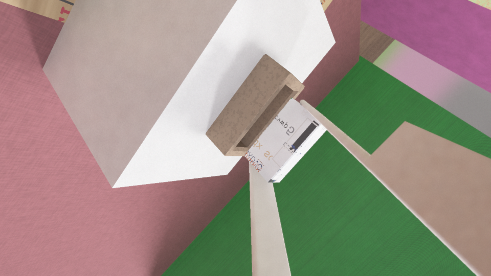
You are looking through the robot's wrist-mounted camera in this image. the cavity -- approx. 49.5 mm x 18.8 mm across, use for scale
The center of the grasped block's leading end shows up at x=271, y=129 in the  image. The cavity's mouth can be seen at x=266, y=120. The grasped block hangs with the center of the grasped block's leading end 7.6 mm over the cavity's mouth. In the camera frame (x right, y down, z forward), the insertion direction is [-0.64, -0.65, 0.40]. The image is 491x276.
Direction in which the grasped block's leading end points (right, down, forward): [-0.59, -0.64, 0.49]
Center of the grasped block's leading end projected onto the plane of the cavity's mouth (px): x=263, y=121
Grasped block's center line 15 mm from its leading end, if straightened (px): x=289, y=145
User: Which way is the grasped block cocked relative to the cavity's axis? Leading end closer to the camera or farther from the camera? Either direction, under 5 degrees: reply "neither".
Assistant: Farther
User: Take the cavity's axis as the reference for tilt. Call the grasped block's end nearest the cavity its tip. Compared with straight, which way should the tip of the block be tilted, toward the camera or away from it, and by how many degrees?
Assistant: Toward the camera, 6°
